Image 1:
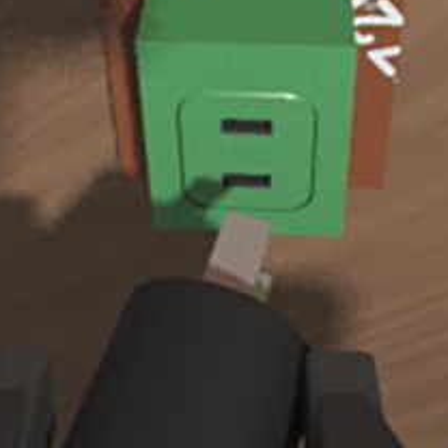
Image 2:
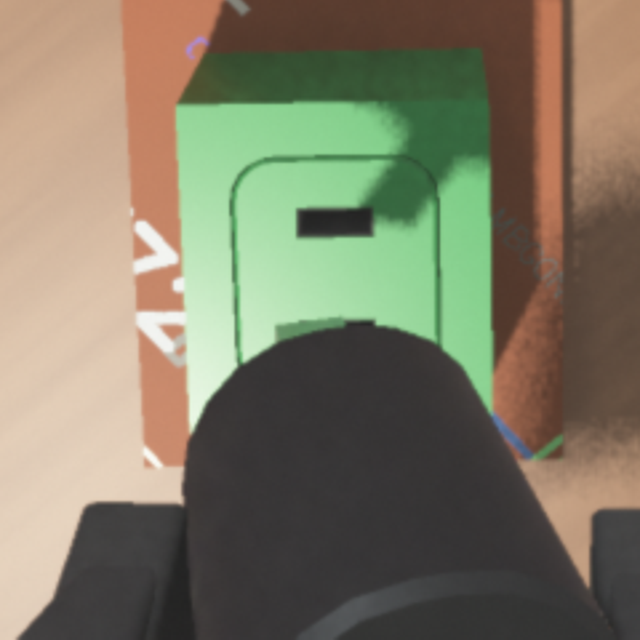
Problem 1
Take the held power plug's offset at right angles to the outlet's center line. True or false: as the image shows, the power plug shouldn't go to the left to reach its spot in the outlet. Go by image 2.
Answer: True

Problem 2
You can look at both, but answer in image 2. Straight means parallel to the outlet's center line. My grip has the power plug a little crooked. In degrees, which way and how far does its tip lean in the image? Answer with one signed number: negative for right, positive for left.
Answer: 13°

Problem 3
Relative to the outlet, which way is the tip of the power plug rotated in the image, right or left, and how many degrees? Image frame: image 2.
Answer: Left, 13 degrees

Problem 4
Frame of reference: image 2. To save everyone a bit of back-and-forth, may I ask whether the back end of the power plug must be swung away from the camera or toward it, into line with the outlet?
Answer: Away

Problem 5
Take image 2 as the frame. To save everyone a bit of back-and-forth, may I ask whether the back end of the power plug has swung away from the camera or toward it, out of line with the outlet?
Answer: Toward

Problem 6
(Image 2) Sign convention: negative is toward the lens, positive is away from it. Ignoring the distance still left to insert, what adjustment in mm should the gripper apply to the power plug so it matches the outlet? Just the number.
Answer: -2.3

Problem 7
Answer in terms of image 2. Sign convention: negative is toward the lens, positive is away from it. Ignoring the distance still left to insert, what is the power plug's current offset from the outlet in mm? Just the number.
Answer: 2.3

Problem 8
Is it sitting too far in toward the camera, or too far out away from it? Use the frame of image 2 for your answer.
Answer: Too far out away from it
